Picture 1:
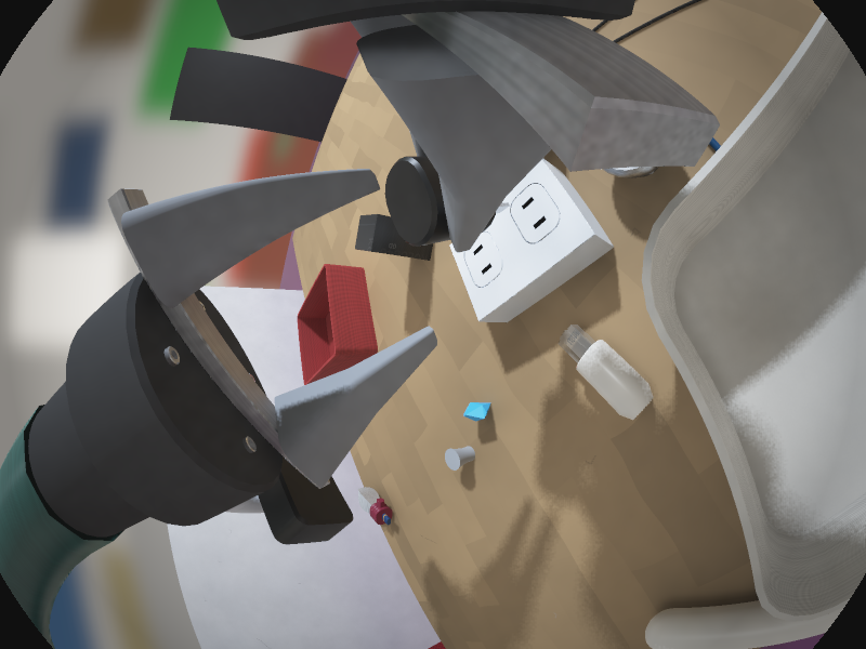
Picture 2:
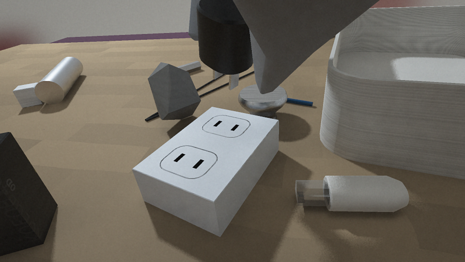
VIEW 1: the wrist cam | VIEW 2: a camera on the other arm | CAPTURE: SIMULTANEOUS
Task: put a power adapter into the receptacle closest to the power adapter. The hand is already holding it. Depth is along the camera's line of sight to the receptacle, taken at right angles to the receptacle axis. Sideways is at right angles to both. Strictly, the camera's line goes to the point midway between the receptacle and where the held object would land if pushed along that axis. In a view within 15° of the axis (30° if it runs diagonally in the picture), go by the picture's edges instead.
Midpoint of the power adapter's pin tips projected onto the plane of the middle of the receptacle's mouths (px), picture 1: (537, 213)
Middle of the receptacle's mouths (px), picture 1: (533, 212)
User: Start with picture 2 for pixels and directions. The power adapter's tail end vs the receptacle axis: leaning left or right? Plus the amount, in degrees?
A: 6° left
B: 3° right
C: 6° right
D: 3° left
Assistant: C
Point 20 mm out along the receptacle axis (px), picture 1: (506, 199)
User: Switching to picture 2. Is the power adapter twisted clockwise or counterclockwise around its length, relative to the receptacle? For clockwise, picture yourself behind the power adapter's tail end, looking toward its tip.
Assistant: Clockwise
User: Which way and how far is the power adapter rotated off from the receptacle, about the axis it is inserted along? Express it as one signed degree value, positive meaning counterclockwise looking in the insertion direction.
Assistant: -14°
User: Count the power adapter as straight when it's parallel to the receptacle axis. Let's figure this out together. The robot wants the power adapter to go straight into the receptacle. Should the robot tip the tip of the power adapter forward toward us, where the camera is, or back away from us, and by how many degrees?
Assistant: Forward toward us, 19 degrees.
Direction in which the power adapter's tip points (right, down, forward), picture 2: [-0.05, 0.64, 0.77]
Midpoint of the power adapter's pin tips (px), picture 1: (497, 194)
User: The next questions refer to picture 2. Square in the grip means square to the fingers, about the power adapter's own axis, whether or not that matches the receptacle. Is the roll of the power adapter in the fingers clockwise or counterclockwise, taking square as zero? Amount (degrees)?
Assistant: Clockwise, 16°
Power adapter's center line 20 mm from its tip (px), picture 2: (226, 51)
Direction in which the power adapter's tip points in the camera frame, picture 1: [0.78, -0.32, 0.53]
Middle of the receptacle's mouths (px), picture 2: (226, 125)
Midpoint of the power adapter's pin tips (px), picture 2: (225, 82)
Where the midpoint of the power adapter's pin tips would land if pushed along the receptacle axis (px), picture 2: (229, 124)
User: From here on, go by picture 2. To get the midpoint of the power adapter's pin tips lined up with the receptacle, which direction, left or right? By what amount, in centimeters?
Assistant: Left, 0.23 cm
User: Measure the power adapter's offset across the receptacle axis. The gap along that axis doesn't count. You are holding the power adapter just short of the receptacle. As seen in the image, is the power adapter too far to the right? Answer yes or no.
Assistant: Yes
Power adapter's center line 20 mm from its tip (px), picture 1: (461, 196)
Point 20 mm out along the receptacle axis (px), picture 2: (222, 96)
